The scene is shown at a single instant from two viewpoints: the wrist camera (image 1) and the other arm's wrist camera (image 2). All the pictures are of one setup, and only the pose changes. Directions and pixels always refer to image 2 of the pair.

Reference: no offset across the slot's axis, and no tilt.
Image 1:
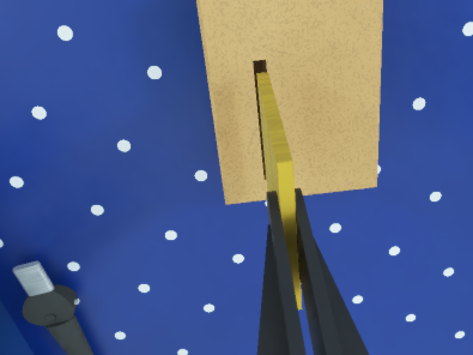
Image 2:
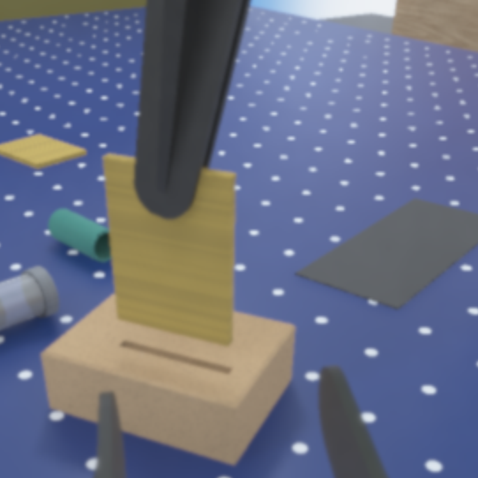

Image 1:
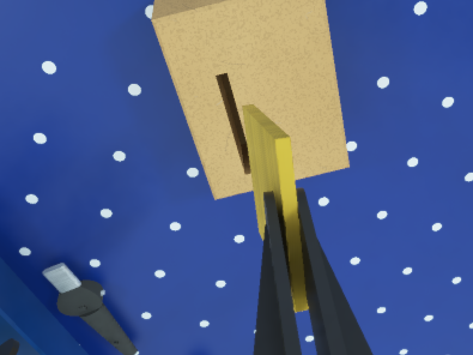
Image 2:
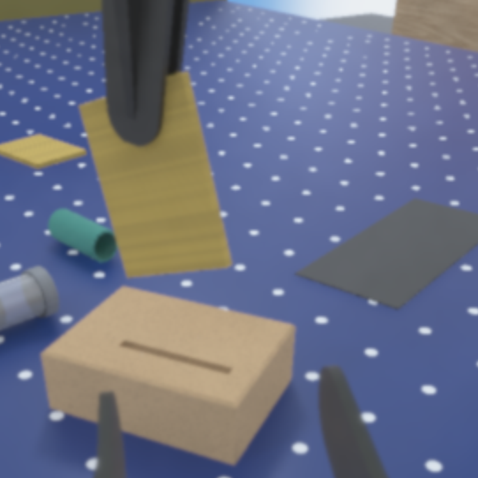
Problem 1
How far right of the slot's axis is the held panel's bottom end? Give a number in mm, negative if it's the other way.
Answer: 1.9
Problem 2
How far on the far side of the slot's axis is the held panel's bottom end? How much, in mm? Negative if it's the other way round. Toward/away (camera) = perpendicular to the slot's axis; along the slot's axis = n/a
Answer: 4.0
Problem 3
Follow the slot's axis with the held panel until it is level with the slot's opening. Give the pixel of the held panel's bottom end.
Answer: (179, 350)
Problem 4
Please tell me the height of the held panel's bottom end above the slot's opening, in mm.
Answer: 30.8 mm
